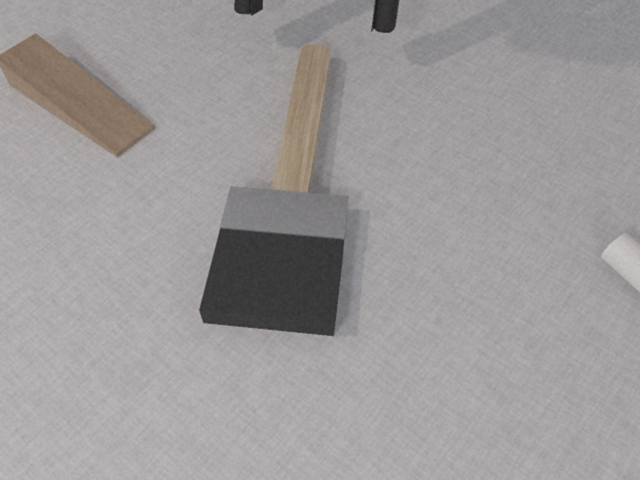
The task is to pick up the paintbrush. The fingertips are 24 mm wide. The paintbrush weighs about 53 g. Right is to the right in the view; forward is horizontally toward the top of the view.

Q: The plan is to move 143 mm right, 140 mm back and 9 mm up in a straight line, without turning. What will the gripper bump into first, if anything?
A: Nothing
